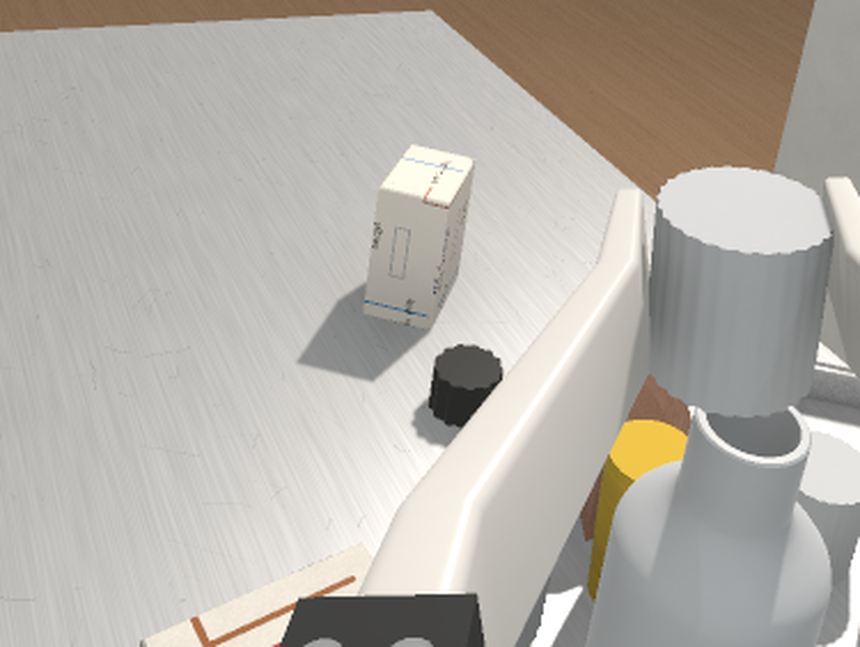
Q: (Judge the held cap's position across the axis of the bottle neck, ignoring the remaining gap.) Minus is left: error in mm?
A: -6.9 mm
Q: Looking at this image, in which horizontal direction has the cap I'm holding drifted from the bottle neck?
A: To the left.
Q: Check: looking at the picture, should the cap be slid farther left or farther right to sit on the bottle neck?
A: Farther right
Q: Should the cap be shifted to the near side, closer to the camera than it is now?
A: No
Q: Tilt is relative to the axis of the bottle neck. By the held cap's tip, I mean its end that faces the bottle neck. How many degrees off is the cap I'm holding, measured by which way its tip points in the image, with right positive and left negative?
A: 6°
